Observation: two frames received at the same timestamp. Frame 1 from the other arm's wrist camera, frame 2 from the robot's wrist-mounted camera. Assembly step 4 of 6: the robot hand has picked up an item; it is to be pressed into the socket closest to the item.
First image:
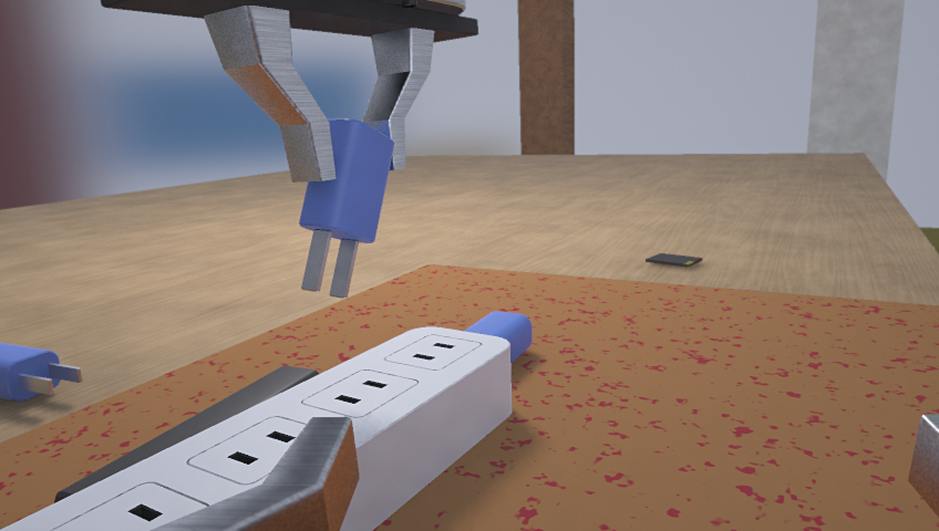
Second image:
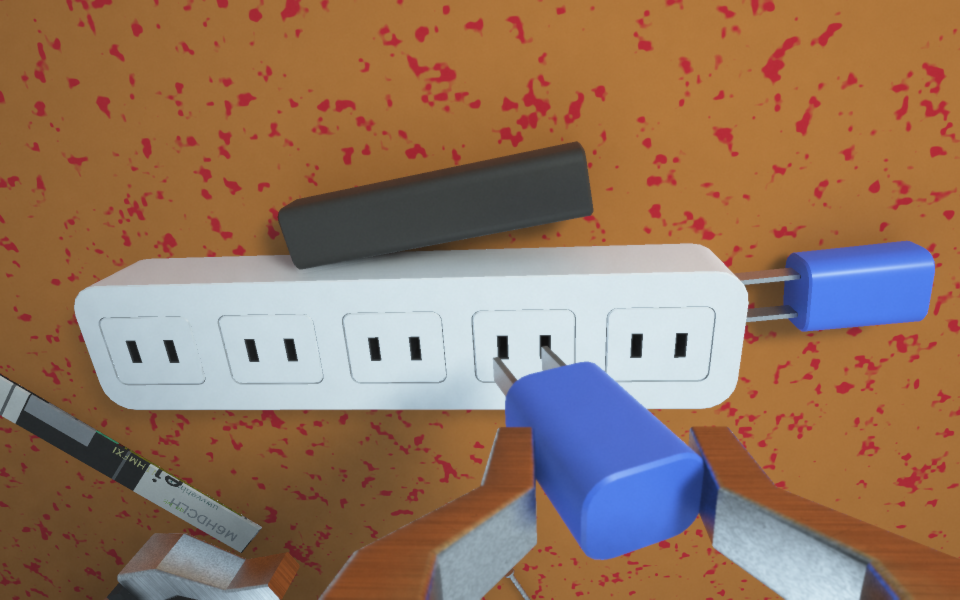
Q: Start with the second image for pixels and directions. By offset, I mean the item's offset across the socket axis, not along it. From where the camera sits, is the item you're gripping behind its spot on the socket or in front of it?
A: In front
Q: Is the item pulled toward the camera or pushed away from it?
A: pulled
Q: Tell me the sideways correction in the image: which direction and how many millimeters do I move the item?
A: Right, 1.0 mm
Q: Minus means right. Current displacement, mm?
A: 1.0 mm
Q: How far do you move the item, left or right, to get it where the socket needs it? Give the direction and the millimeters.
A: 1.0 mm right
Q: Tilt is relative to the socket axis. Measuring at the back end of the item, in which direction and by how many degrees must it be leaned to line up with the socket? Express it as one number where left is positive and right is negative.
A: +24°
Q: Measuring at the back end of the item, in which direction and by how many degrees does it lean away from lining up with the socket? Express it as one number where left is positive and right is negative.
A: -24°
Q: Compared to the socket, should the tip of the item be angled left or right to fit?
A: Right.
